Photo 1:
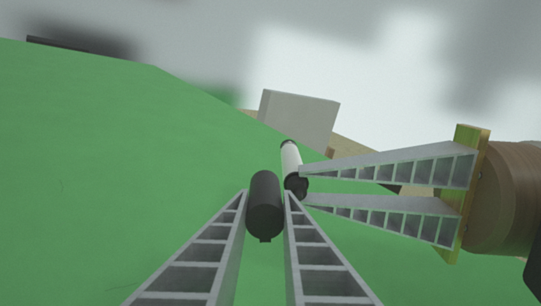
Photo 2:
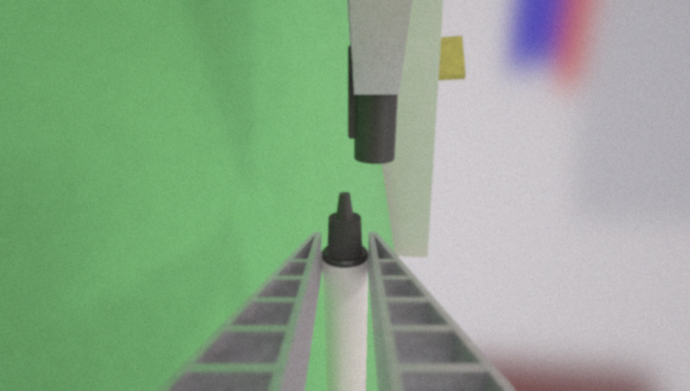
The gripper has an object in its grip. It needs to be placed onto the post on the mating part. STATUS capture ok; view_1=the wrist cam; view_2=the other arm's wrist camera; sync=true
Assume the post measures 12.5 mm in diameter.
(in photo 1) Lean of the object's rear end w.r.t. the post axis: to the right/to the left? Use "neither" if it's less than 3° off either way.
neither
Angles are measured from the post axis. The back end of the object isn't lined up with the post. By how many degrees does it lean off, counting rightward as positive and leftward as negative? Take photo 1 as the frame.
+2°
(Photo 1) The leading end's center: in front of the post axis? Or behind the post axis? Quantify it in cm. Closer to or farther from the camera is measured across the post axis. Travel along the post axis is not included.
1.33 cm in front
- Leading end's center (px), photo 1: (264, 183)
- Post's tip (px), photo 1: (299, 198)
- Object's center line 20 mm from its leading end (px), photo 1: (264, 199)
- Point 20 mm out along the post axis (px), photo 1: (302, 215)
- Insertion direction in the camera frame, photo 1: [0.00, -0.26, 0.97]
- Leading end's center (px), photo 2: (374, 158)
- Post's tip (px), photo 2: (344, 193)
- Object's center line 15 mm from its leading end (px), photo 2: (375, 118)
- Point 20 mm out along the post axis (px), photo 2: (344, 133)
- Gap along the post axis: 0.73 cm
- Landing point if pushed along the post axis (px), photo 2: (373, 177)
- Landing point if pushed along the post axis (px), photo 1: (265, 178)
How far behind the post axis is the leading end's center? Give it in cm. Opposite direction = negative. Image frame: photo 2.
+2.00
